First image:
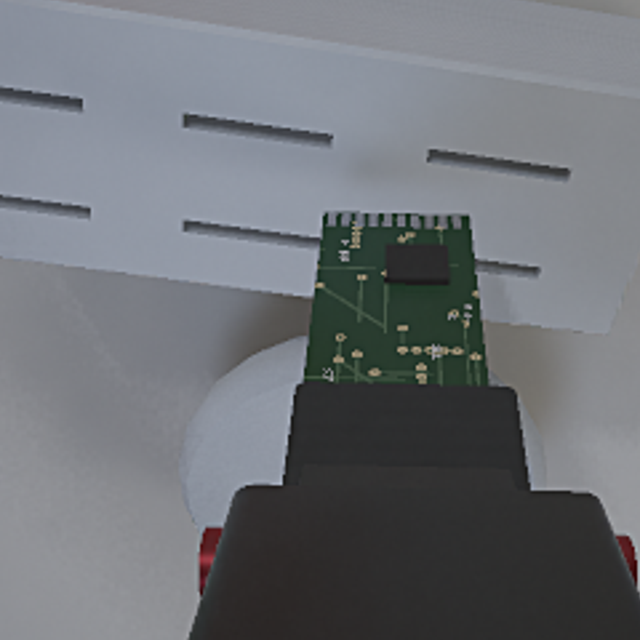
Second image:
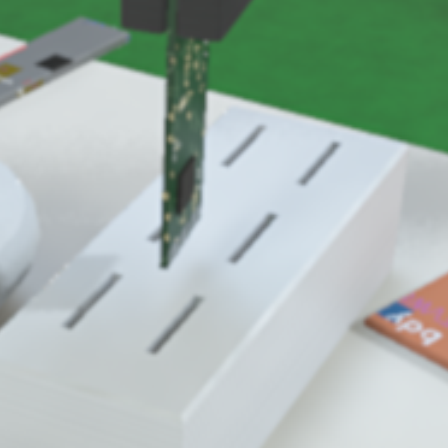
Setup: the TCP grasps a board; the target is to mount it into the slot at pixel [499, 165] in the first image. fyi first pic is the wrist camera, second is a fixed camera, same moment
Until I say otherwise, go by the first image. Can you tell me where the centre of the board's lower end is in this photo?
(396, 217)
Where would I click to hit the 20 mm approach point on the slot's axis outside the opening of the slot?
(511, 236)
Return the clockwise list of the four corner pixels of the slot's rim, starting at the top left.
(428, 148), (572, 169), (568, 182), (426, 162)
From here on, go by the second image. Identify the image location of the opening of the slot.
(175, 324)
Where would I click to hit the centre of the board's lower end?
(180, 242)
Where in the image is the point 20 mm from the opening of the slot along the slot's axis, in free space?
(179, 233)
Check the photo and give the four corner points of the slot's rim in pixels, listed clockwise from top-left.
(194, 295), (205, 298), (155, 354), (144, 351)
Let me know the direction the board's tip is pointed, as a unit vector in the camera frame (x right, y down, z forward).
[0.03, 0.79, 0.61]
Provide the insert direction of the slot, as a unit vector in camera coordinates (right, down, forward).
[0.03, 0.79, 0.61]
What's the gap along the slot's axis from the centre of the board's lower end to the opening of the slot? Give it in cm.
0.9 cm
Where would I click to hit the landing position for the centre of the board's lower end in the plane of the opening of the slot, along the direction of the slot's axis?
(179, 279)
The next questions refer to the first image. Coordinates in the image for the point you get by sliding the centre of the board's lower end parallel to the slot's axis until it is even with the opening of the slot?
(396, 189)
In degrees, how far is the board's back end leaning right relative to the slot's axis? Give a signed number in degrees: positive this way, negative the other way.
0
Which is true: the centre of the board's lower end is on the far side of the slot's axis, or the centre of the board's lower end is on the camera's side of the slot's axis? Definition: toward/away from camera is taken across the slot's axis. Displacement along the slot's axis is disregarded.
far side
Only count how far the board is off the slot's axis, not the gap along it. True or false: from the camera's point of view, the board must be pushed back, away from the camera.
False
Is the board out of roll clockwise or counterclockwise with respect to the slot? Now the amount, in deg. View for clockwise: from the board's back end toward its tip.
counterclockwise, 7°
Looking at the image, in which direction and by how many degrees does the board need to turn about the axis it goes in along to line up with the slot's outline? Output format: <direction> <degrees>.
clockwise 7
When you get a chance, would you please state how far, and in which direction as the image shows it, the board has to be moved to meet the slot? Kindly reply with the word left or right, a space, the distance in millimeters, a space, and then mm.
right 16 mm
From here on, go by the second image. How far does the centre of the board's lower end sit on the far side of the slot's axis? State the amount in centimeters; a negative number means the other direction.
+1.6
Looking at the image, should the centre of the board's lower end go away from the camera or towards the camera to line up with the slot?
towards
